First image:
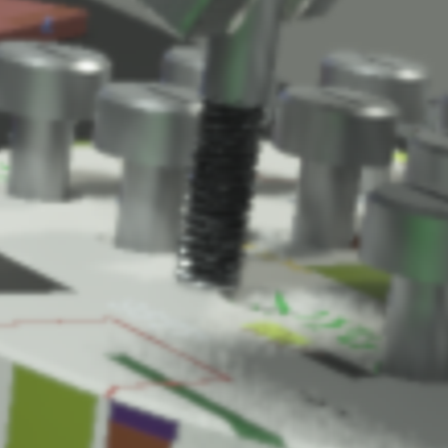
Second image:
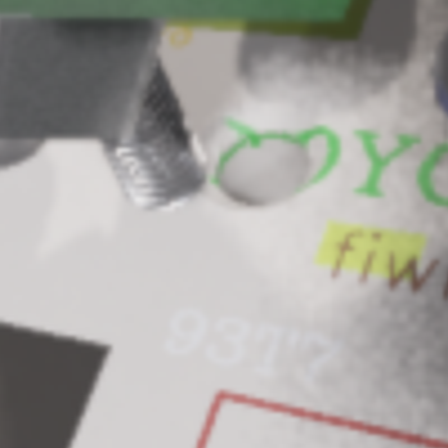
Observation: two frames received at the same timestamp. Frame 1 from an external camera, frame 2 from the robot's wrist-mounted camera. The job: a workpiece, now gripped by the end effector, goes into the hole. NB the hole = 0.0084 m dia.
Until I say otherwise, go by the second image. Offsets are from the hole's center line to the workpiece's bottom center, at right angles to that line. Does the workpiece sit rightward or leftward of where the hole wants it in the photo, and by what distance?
Leftward, 8 mm
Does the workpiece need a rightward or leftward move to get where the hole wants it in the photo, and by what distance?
Rightward, 8 mm
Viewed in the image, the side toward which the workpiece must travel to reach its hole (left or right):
Right
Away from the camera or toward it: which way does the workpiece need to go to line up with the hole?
toward
